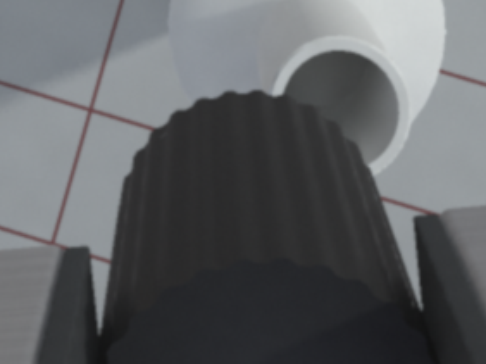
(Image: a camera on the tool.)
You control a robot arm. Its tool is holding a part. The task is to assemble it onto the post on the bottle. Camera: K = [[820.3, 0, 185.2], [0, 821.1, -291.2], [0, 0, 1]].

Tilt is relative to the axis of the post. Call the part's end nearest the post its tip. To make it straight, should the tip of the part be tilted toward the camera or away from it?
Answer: The tip should be tilted 5° away from the camera.
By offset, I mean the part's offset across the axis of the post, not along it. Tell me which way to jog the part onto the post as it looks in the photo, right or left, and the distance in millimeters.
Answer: Right, 8.1 millimeters
